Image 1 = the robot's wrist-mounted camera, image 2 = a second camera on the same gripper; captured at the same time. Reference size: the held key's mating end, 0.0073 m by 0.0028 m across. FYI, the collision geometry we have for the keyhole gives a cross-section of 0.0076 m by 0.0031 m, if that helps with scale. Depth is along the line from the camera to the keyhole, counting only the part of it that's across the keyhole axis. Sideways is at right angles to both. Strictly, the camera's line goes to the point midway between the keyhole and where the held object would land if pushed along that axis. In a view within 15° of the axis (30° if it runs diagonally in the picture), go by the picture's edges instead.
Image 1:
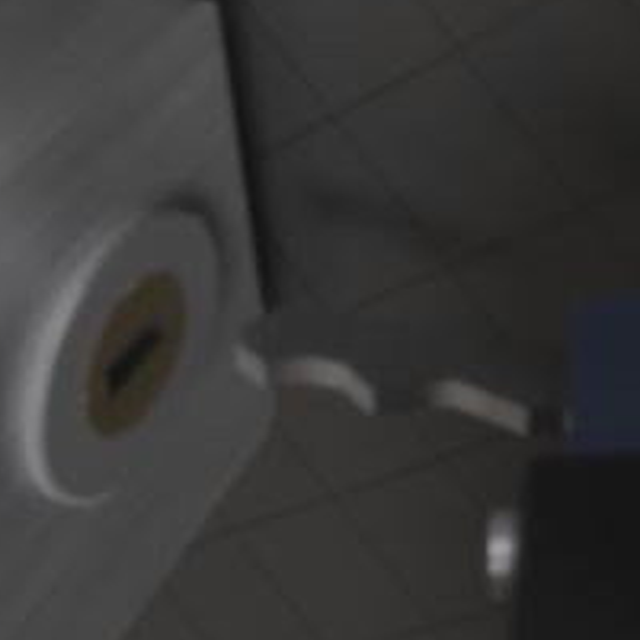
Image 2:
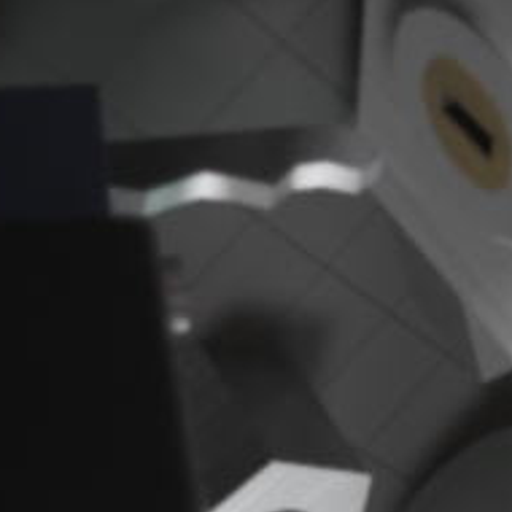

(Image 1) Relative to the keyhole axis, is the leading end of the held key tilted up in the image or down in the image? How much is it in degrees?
8 degrees down

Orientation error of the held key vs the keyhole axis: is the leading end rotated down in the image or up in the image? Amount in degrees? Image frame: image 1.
8 degrees down

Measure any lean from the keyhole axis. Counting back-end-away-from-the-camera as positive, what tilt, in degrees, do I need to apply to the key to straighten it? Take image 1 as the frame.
-13 degrees

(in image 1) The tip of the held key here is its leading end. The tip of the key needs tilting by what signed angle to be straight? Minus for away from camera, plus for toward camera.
-13°
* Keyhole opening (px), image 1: [137, 352]
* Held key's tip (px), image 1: [241, 344]
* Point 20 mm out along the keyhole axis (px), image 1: [339, 420]
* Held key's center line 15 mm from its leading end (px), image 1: [416, 373]
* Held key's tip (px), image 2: [376, 158]
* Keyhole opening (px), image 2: [466, 122]
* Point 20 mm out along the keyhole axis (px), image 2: [301, 194]
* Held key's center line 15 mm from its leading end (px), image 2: [233, 171]
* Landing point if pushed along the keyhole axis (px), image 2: [451, 126]
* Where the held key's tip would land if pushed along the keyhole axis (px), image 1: [148, 314]
